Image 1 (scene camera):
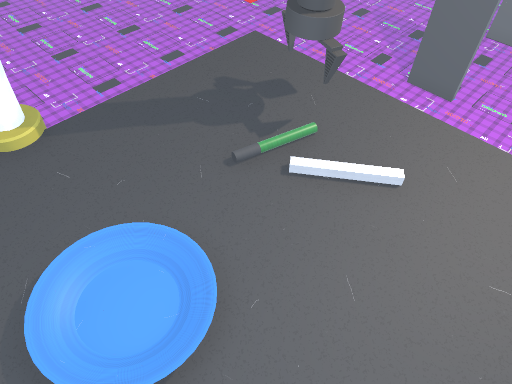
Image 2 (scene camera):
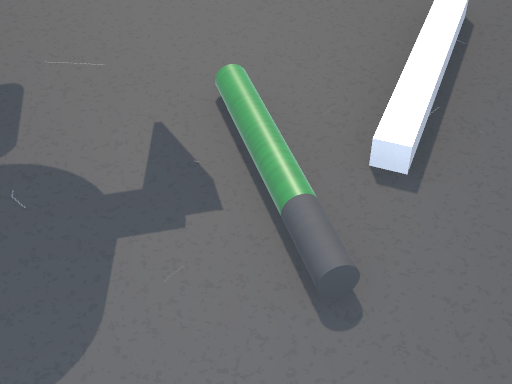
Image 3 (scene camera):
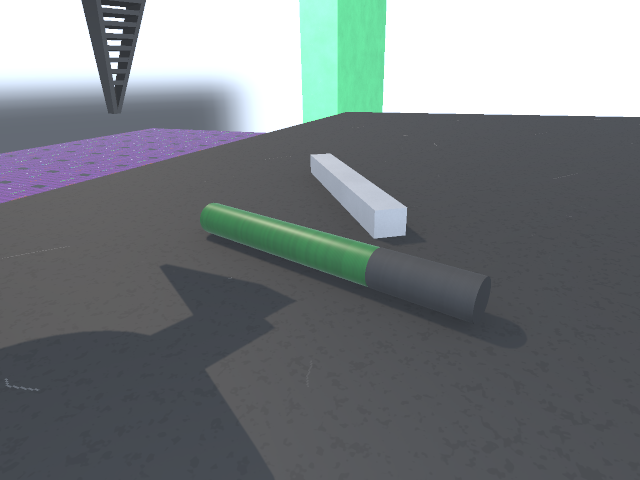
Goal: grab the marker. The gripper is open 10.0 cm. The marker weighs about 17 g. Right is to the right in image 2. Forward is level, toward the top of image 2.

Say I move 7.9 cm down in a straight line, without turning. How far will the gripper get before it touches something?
About 6.2 cm
